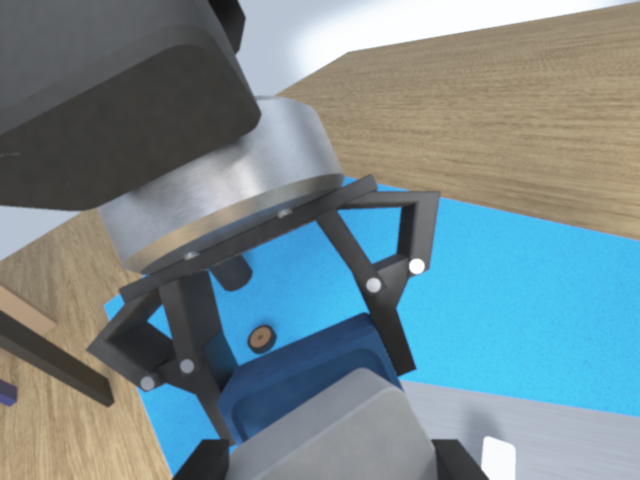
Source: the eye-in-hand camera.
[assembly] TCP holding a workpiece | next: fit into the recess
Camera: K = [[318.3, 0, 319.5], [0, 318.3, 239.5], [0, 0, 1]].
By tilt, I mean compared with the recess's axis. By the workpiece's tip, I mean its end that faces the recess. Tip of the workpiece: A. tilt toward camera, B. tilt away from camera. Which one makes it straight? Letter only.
A
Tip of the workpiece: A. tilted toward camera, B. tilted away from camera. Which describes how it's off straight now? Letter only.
B
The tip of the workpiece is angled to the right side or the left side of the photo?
It is angled to the left side.
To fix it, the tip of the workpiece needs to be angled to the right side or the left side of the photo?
It needs to be angled to the right side.
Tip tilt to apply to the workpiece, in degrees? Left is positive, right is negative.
-10.9°
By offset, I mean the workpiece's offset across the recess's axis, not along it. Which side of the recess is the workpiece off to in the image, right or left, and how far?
Right, 1 mm
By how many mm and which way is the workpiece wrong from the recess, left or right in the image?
1 mm right
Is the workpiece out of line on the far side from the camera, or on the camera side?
On the far side from the camera, 2 mm.
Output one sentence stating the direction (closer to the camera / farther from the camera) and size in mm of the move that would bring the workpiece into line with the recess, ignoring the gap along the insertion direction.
Move it 2 mm closer to the camera.
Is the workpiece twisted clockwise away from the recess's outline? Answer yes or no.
No
